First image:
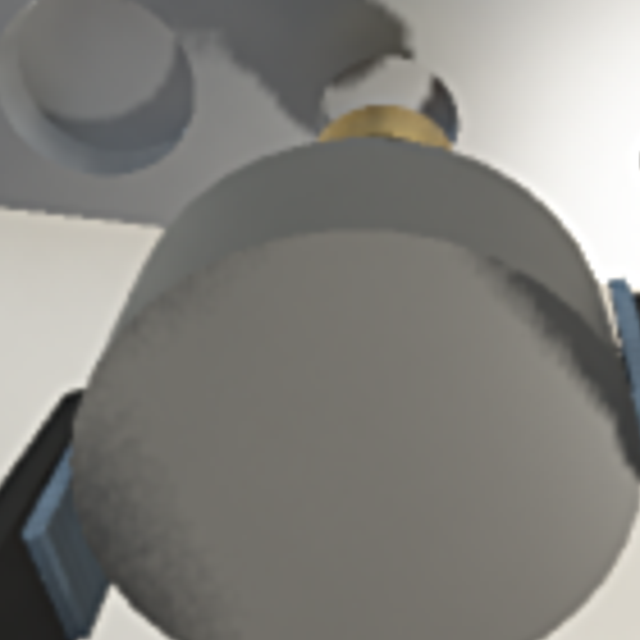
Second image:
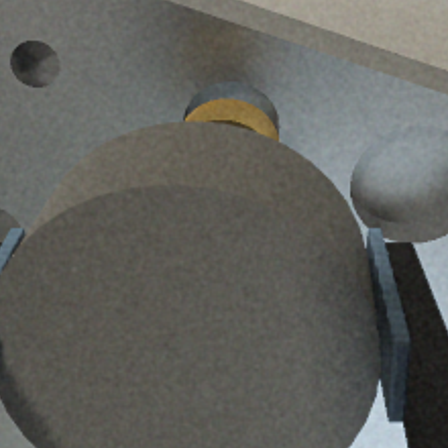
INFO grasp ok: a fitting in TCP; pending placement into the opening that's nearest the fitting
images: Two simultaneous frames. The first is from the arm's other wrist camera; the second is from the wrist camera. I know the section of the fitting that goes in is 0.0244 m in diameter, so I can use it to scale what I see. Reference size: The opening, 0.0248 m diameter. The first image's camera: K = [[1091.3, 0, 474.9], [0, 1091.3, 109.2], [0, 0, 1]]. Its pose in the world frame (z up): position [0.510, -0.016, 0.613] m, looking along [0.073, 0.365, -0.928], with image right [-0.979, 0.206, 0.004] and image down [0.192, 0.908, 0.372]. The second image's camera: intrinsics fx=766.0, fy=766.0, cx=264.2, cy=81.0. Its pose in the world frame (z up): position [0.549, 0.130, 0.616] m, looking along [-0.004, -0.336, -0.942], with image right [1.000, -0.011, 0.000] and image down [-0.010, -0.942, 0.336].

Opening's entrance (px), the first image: x=388, y=123
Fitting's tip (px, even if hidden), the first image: x=383, y=171
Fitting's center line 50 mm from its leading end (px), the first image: x=371, y=341
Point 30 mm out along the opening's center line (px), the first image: x=374, y=199
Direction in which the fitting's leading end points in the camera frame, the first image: [-0.05, -0.36, 0.93]
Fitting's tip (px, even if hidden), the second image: x=228, y=145
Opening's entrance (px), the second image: x=231, y=127
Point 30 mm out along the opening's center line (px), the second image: x=225, y=180
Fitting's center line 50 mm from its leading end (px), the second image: x=203, y=263
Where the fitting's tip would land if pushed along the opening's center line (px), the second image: x=231, y=119
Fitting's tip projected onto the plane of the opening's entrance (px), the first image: x=390, y=133
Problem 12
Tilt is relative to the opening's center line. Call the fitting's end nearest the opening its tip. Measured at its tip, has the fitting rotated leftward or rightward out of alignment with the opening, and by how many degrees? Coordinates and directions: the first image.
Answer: Leftward, 2°
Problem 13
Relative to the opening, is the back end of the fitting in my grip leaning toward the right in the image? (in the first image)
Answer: Yes
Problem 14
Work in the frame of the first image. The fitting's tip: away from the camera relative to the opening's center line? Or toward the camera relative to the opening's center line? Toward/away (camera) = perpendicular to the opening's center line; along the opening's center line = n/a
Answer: Away
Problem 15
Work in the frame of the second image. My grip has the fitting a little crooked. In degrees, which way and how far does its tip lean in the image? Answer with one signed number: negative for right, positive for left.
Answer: -3°
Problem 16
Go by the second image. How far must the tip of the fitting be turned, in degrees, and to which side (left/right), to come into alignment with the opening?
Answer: 3 degrees, left
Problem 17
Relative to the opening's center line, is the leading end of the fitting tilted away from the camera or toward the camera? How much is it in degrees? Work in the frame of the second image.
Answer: 0°
